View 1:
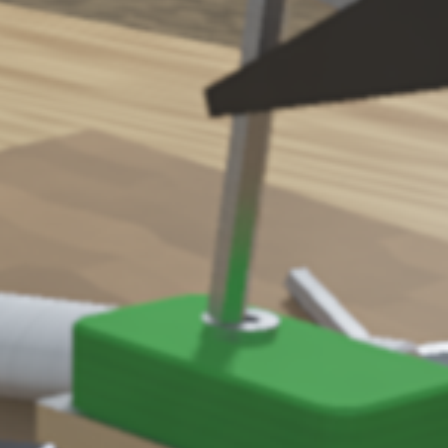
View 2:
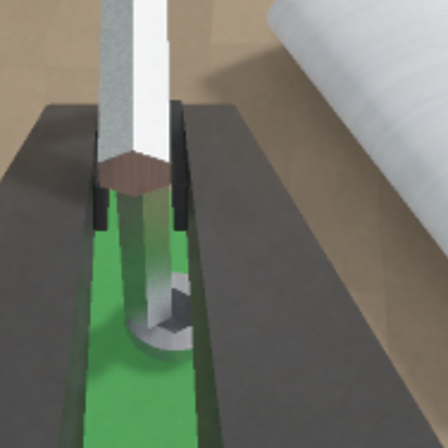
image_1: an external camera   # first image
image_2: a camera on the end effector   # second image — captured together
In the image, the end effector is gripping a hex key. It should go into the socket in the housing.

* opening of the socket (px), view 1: (240, 318)
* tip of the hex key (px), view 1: (225, 317)
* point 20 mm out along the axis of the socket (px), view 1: (244, 210)
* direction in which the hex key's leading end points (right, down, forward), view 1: [-0.16, 0.86, 0.48]
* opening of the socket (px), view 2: (174, 310)
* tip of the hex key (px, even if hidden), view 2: (148, 306)
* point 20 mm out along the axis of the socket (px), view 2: (176, 215)
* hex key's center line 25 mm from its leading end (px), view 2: (144, 208)
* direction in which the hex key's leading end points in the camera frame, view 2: [0.03, 0.64, 0.77]
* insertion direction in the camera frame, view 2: [0.00, 0.75, 0.66]
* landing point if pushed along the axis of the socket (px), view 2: (148, 309)
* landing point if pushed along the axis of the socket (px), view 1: (225, 321)
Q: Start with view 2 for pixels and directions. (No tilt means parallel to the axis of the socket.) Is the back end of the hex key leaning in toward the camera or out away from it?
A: toward
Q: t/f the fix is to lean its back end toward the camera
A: false
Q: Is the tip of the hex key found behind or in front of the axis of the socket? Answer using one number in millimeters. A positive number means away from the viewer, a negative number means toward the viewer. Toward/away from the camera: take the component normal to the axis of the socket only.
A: 0.1
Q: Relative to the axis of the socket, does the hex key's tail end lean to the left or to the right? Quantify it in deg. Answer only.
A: 1.3° left
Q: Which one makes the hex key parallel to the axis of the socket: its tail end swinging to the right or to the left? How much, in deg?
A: 1.3° right
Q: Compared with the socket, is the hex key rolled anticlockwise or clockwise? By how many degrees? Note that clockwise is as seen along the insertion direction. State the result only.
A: 0.5° anticlockwise
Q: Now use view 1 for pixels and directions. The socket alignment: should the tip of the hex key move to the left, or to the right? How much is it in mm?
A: 2.7 mm right
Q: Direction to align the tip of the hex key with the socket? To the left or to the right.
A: right
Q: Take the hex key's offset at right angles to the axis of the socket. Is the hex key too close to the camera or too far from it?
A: Too close
